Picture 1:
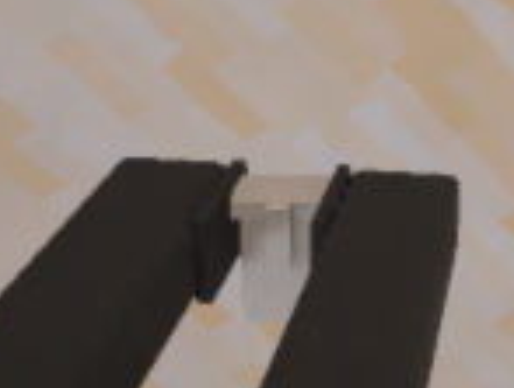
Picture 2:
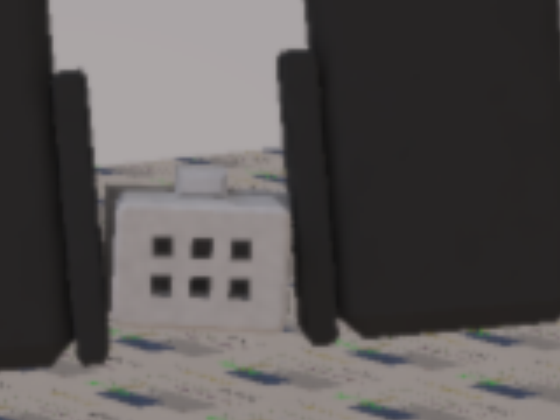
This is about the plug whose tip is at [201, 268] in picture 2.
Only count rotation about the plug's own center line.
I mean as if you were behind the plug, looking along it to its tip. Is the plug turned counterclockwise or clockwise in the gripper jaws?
Counterclockwise
